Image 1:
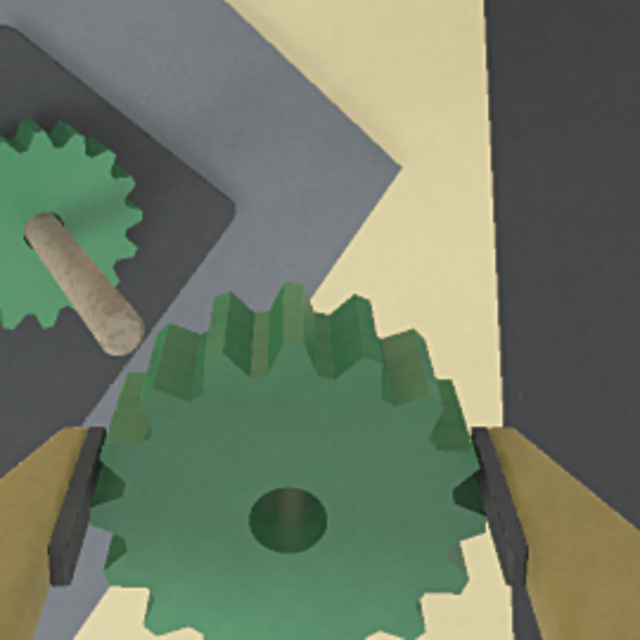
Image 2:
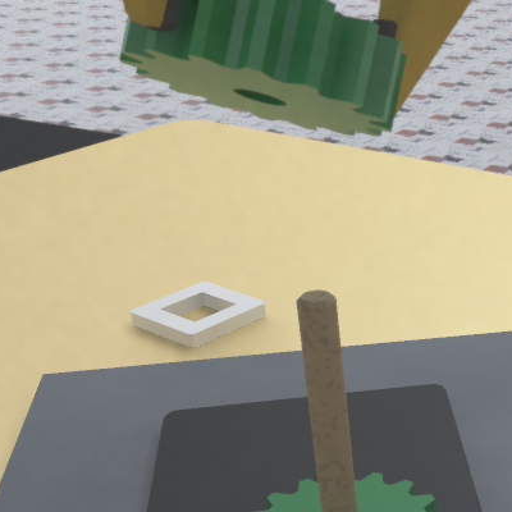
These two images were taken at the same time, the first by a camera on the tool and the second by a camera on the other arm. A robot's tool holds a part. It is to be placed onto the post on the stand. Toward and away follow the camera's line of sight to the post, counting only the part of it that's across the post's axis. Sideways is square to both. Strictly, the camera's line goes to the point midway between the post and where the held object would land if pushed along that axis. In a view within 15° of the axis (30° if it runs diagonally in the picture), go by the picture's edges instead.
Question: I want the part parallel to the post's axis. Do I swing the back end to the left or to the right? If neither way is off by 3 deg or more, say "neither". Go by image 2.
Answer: Left
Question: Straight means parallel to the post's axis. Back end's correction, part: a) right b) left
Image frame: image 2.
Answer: b
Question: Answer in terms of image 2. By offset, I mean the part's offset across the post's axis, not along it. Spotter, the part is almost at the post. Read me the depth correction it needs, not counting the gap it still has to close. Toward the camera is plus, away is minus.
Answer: -6 mm
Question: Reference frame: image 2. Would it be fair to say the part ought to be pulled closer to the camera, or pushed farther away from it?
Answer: pushed
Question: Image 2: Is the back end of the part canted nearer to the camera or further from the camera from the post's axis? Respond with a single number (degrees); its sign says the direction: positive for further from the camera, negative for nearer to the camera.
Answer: 24
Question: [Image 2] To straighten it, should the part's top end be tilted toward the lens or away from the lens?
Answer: Toward the lens, 24 degrees.
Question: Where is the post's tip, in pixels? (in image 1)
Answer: (124, 335)
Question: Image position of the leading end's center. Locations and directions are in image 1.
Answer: (288, 441)
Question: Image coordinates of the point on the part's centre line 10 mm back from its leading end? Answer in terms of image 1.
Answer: (288, 505)
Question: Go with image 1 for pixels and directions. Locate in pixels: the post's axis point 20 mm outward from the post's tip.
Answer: (173, 400)
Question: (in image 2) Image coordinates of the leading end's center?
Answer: (260, 97)
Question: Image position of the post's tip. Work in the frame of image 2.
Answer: (315, 295)
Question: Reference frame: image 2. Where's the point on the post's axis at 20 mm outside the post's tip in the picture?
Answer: (303, 185)
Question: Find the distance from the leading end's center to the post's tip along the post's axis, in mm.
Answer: 36 mm
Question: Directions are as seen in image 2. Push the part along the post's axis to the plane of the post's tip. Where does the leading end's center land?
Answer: (287, 312)
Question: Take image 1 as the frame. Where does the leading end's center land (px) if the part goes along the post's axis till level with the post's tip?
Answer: (173, 317)
